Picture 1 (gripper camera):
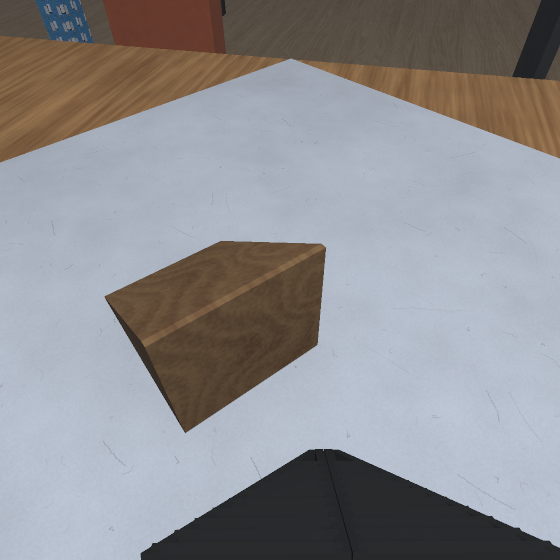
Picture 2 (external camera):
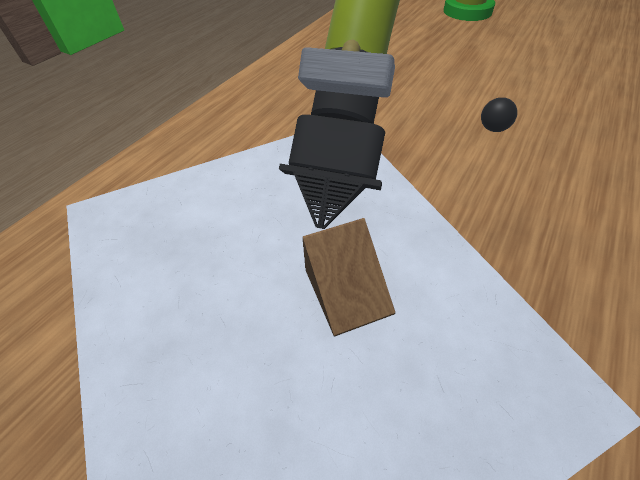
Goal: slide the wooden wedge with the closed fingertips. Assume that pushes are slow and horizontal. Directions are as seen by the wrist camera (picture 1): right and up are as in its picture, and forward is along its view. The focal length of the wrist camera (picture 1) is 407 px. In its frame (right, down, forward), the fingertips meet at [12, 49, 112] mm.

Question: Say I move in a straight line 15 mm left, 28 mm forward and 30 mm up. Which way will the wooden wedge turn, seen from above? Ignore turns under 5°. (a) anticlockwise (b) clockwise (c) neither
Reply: a
